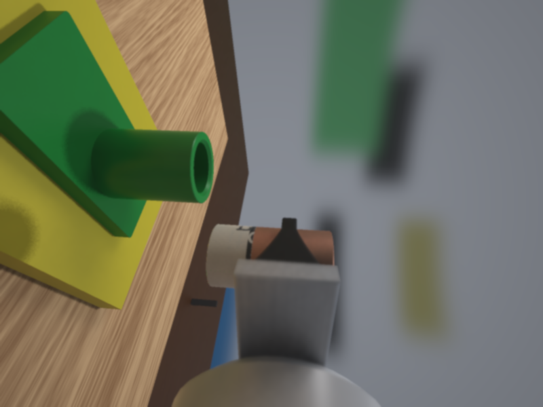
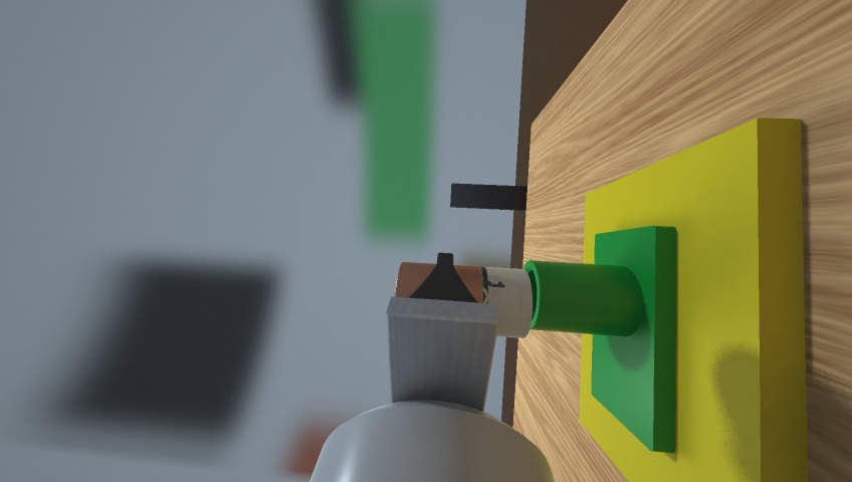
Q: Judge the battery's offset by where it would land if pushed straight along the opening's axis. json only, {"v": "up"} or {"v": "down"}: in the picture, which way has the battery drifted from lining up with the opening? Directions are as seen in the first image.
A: {"v": "down"}
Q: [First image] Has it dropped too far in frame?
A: Yes
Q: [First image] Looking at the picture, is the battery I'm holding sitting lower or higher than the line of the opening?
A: lower
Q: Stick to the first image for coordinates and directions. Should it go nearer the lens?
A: No
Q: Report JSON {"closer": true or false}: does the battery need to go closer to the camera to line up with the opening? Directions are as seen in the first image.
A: {"closer": false}
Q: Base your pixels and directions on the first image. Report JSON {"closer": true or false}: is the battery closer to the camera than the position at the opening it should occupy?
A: {"closer": true}
